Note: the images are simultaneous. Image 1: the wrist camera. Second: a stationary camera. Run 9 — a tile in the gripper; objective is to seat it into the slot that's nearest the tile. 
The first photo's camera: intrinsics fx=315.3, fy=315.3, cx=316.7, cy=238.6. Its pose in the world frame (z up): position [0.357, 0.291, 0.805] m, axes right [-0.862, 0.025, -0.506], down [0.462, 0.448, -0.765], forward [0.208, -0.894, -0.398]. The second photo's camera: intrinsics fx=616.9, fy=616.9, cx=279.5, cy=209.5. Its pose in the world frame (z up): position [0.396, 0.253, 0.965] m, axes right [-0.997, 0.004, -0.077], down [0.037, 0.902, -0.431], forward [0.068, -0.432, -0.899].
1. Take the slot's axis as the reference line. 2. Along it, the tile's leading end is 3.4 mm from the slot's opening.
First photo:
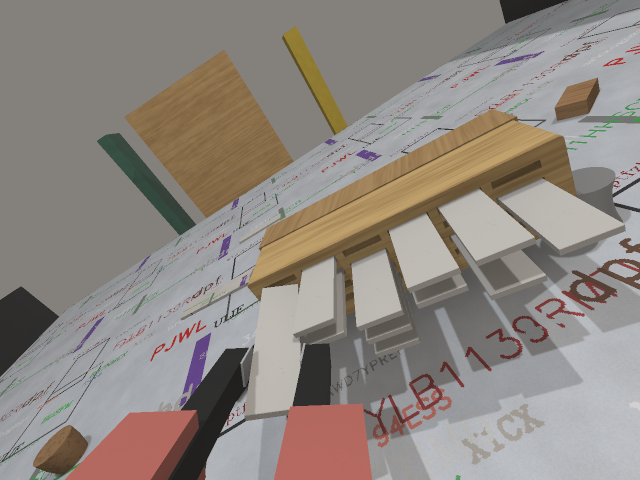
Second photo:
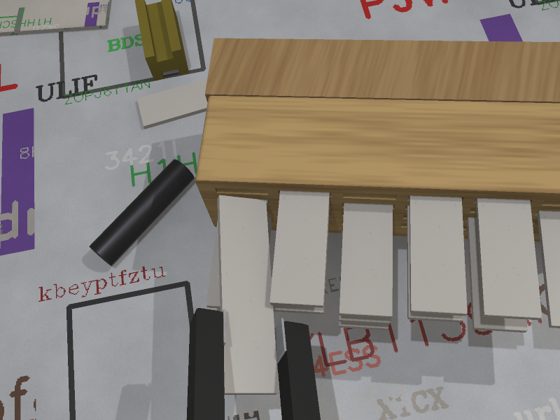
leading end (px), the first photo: [280, 288]
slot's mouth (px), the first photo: [280, 284]
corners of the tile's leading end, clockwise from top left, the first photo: [262, 288], [297, 283], [298, 288], [263, 292]
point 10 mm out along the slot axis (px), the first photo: [277, 294]
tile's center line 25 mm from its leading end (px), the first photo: [279, 312]
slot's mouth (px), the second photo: [241, 191]
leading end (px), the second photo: [241, 199]
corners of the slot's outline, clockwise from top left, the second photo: [214, 188], [267, 190], [268, 195], [216, 193]
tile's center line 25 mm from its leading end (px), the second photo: [244, 249]
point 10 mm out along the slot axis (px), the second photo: [239, 211]
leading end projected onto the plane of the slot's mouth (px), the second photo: [242, 192]
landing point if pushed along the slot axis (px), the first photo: [281, 284]

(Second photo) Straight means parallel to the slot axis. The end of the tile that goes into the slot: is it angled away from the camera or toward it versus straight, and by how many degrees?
Away from the camera, 2°

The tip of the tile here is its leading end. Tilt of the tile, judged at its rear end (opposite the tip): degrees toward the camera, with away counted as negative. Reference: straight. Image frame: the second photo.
2°

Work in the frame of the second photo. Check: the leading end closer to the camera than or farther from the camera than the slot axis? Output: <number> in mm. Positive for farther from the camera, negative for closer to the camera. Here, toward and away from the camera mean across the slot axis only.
+0.8

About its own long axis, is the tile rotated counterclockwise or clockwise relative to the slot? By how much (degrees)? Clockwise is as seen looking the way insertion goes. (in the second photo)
25° clockwise

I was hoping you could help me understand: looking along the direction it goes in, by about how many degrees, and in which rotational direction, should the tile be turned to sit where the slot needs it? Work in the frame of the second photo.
25° counterclockwise

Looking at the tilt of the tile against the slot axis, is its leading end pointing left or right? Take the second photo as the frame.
left

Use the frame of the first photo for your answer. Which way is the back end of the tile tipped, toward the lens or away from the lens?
Toward the lens

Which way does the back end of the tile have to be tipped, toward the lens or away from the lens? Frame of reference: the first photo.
Away from the lens
